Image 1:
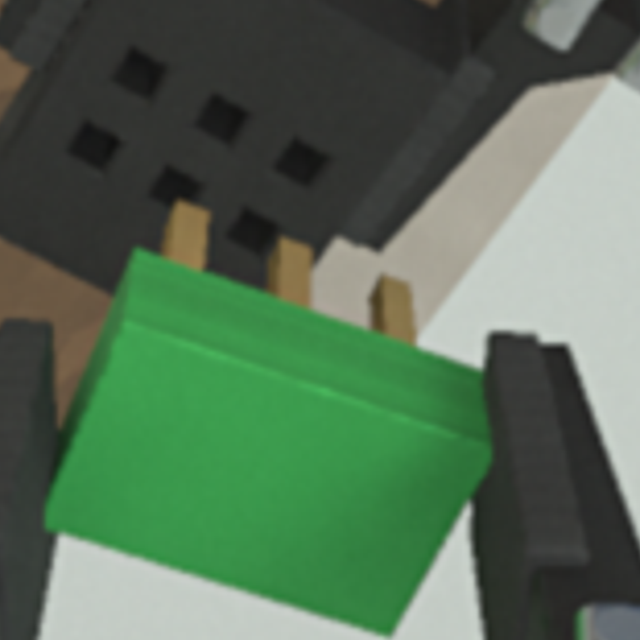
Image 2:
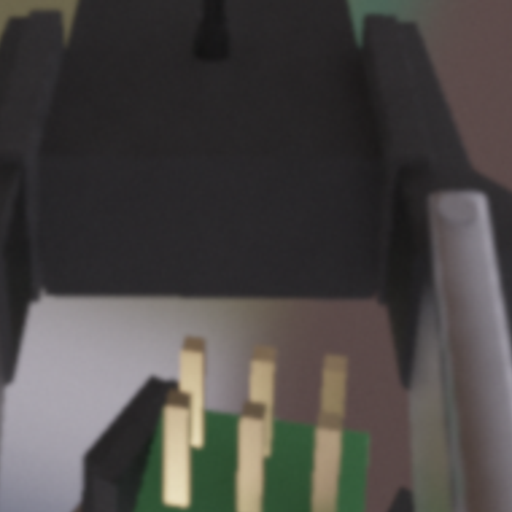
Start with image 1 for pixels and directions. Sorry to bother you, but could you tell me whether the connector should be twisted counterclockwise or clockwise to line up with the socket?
Clockwise

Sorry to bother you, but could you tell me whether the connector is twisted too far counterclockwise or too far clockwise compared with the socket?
Counterclockwise

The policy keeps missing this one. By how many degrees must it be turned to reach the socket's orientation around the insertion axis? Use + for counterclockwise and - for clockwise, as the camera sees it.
-10°

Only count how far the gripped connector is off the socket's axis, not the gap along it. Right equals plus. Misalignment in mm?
9.8 mm

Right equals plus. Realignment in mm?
-9.8 mm

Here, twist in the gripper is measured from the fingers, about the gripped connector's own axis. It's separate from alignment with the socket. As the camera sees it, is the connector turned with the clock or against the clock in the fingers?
with

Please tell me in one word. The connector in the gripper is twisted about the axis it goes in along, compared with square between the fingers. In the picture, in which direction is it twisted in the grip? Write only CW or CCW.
CW
